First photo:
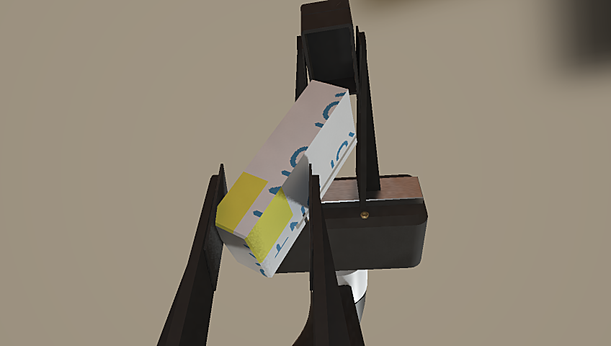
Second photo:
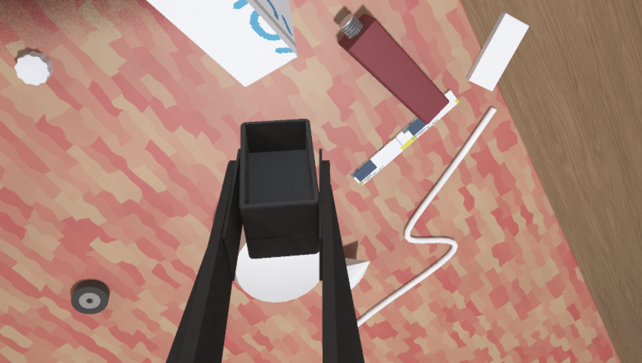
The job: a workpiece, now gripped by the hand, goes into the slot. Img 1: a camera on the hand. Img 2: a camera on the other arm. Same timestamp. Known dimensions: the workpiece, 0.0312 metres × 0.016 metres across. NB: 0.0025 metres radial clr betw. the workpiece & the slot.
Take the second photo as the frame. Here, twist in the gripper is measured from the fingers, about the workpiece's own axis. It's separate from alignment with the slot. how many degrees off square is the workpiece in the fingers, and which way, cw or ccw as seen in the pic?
13° ccw

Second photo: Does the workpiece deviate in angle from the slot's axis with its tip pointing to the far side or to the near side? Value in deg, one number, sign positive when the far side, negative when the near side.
9

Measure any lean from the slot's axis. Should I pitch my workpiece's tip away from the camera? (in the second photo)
No.

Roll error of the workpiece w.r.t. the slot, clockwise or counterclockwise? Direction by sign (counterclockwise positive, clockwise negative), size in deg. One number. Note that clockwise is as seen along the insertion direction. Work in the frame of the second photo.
0

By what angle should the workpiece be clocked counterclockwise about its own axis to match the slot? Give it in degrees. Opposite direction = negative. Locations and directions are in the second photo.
0

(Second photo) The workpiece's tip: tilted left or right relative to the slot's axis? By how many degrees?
33 degrees right

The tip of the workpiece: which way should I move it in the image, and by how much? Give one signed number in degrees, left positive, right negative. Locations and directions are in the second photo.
33°

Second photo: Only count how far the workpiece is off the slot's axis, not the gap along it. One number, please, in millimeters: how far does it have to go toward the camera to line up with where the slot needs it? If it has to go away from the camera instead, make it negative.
+5 mm

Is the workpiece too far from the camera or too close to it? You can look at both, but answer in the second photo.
Too far from the camera, by 5 mm.
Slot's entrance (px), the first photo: (331, 64)
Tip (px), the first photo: (336, 111)
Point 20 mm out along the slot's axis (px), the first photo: (334, 88)
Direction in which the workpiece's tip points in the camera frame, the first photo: [0.50, -0.75, 0.43]
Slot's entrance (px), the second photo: (277, 159)
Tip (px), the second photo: (268, 32)
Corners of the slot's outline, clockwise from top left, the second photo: (244, 124), (305, 120), (314, 199), (244, 204)
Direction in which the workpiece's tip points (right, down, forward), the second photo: [0.52, 0.42, 0.75]
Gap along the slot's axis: 43 mm
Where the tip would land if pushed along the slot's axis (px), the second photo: (277, 148)
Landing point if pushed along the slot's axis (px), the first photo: (331, 55)
